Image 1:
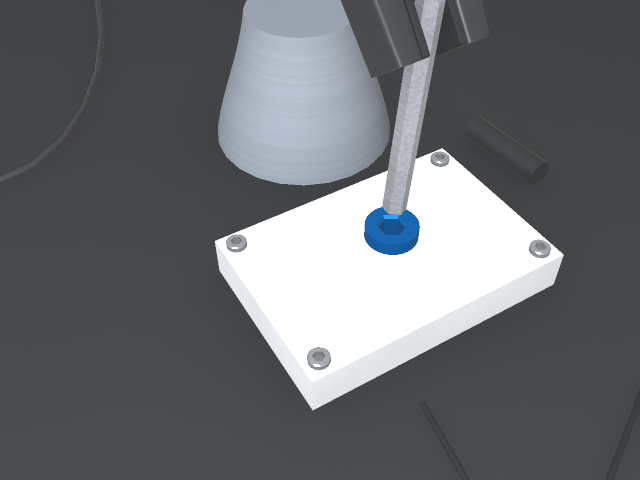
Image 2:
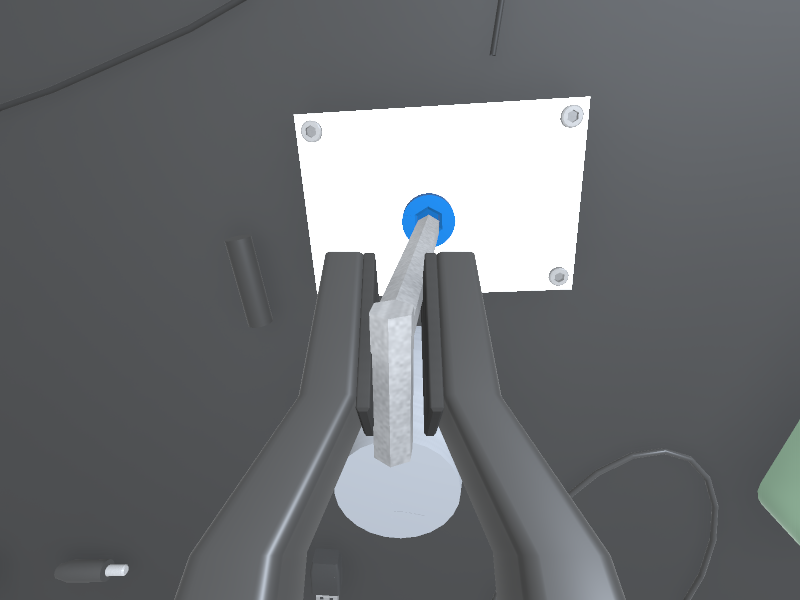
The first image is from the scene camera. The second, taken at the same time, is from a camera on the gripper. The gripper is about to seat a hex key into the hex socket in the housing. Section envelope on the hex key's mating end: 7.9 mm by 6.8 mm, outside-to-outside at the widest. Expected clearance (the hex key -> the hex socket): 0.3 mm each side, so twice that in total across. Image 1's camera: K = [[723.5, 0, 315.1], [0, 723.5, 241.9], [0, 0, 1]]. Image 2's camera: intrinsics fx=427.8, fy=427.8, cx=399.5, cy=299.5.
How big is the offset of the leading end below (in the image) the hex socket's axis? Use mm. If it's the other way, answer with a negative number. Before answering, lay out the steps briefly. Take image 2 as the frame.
Leading end at [428, 226], hex socket at [428, 222]
Gap along the axis ≈ 7.2 mm
Pushed straight in, it lands at [428, 222]
Its miss has a component of 0.0 px up in the image
Scale that way ≈ 2.92 px/mm
Offset = 0.0 / 2.92 = 0.0 mm
Final answer: 0.0
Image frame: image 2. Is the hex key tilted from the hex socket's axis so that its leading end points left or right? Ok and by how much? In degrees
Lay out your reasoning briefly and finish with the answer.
Leading end at [428, 226]
50 mm back along its center line: [410, 279]
If it were straight, that would be at [433, 272]
The difference has a component of 22.9 px left
At about 4.57 px/mm, that's 22.9 / 4.57 = 5.0 mm
Its tail end leans asin(5.0 / 50) = 6° that way, so its leading end points right
Final answer: 6° right
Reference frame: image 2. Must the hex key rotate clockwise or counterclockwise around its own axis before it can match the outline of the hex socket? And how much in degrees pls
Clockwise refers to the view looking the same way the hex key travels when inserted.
3° counterclockwise
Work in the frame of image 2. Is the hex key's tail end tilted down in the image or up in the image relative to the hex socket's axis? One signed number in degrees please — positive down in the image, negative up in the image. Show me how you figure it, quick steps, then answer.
Leading end at [428, 226]
50 mm back along its center line: [410, 279]
If it were straight, that would be at [433, 272]
The difference has a component of 7.2 px down in the image
At about 4.35 px/mm, that's 7.2 / 4.35 = 1.7 mm
Its tail end leans asin(1.7 / 50) = 2° that way, so its leading end points up in the image
Final answer: +2
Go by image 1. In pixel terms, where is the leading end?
[393, 208]
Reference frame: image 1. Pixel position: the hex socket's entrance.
[392, 224]
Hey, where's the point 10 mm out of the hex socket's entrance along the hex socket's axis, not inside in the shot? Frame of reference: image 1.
[394, 202]
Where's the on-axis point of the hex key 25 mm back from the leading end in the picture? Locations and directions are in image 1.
[405, 144]
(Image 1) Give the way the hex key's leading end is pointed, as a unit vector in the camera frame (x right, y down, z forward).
[-0.06, 0.75, 0.66]
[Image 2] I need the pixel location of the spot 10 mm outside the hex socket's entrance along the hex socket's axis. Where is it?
[429, 228]
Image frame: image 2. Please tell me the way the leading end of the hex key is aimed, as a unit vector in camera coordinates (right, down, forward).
[0.14, -0.39, 0.91]
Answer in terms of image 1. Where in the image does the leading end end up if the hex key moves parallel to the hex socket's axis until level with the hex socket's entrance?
[392, 224]
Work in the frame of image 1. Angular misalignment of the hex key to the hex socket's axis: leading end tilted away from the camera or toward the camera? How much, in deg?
5° toward
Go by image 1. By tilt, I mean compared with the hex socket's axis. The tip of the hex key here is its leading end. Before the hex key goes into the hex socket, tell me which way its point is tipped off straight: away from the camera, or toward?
Toward
